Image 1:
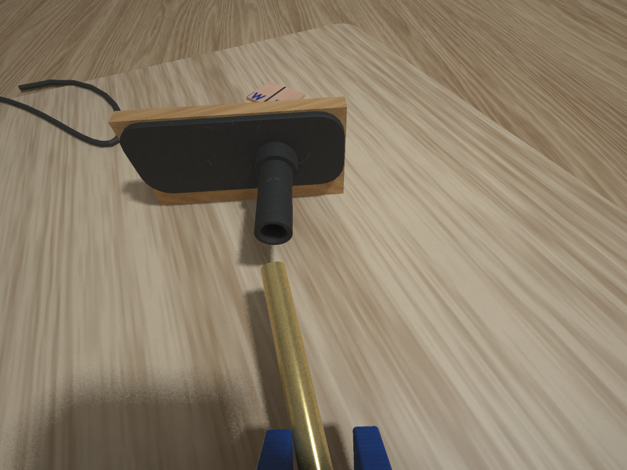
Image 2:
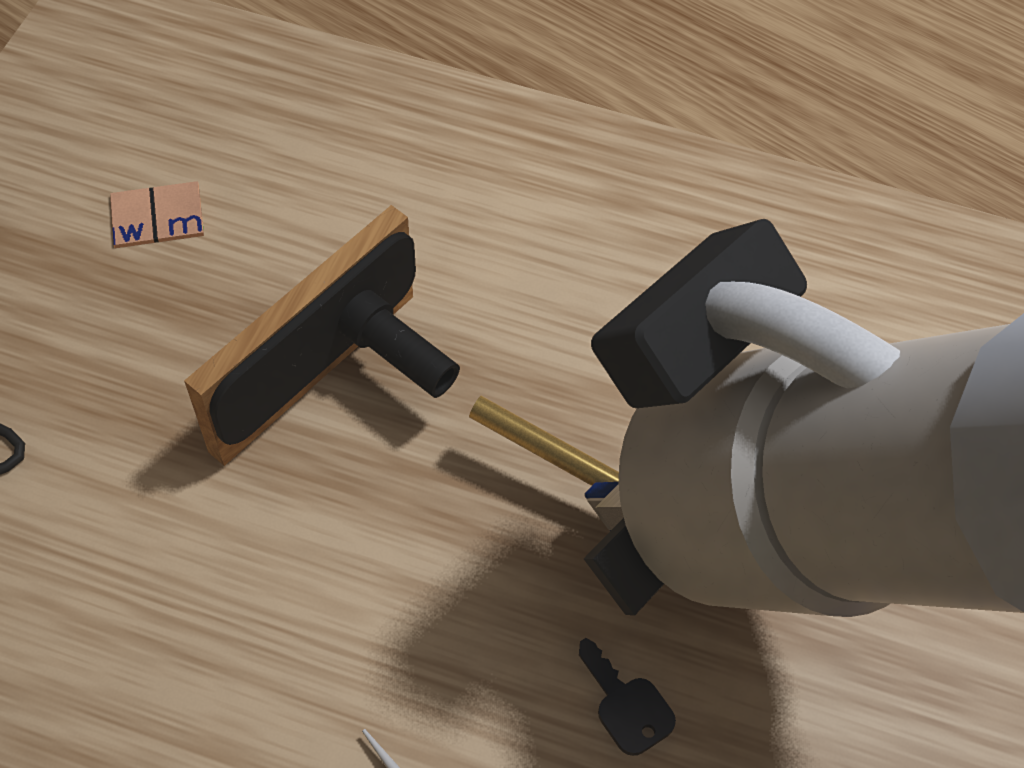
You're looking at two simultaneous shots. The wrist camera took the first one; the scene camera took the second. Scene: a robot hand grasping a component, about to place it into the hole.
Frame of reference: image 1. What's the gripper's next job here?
Tilt the component's rear end 13° to the left and 4° nearer to the camera, pivoting on its tip. Shift the component 1.7 mm nearer to the camera. Then push it straight in.
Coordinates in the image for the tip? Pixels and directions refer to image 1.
[272, 267]
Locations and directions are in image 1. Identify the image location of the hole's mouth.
[273, 233]
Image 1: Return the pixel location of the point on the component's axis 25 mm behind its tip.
[289, 344]
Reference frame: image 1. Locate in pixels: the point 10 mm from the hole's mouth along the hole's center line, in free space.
[272, 258]
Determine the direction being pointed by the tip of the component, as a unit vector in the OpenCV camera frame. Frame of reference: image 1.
[-0.26, -0.83, 0.50]
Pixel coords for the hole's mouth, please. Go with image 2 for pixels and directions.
[445, 381]
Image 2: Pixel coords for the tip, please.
[475, 406]
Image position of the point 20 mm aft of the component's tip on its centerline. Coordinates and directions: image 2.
[529, 436]
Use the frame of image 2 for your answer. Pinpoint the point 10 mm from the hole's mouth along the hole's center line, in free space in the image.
[469, 399]
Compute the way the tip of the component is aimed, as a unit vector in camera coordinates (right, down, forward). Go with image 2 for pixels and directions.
[-0.87, -0.48, 0.15]
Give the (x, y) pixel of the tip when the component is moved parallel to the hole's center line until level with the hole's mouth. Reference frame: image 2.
[446, 383]
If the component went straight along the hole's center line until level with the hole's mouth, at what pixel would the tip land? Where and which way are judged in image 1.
[274, 236]
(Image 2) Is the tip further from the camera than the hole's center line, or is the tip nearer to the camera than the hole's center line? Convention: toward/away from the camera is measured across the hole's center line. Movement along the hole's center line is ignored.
further
